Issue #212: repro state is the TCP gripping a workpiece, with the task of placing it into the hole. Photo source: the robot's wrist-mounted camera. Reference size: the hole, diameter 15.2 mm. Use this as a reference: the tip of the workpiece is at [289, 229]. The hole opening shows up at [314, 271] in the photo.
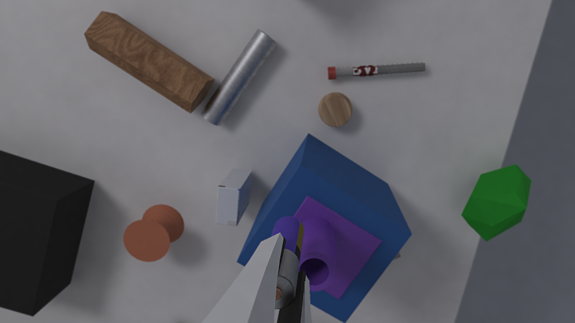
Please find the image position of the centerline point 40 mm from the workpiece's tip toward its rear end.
[278, 276]

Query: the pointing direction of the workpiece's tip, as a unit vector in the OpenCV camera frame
[-0.01, -0.25, 0.97]

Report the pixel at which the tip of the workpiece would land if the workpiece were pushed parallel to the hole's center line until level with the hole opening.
[290, 223]

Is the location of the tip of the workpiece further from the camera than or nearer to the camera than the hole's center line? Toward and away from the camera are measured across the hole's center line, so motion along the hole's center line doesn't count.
Nearer

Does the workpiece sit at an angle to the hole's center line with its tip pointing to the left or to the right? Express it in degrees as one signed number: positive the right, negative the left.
0

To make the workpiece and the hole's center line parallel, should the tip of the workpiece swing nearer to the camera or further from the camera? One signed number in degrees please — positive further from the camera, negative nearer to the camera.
1

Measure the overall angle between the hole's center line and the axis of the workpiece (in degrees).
1°
